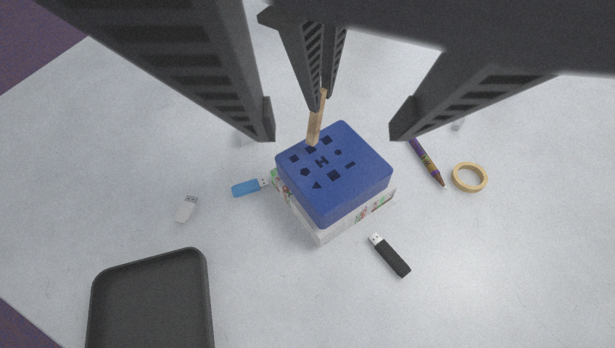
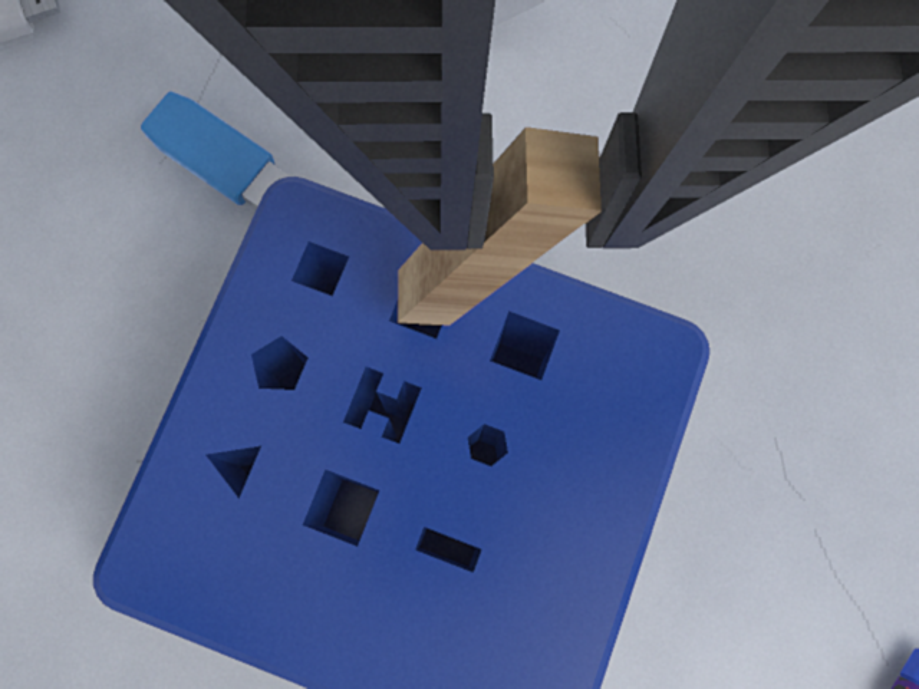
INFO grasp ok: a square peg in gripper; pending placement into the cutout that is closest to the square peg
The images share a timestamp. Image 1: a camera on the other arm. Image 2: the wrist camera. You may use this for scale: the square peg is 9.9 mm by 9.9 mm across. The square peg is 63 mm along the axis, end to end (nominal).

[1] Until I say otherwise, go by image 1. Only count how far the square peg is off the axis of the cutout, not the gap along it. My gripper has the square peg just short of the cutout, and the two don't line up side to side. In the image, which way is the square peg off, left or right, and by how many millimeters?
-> Right, 1 mm

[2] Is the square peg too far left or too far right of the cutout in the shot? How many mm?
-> Right, 1 mm

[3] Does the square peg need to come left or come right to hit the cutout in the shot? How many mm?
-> Left, 1 mm

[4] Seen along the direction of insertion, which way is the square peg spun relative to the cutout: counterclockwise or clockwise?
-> It's spun counterclockwise.

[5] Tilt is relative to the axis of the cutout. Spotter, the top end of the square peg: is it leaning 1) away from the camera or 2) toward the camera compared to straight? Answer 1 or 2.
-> 1

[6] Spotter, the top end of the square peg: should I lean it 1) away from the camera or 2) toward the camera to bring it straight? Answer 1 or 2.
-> 2

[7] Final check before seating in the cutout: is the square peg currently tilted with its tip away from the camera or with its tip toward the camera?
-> It is tilted with its tip 14° toward the camera.

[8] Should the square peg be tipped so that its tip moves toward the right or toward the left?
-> Its tip should move toward the right.

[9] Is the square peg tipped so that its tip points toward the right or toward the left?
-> Its tip points toward the left.
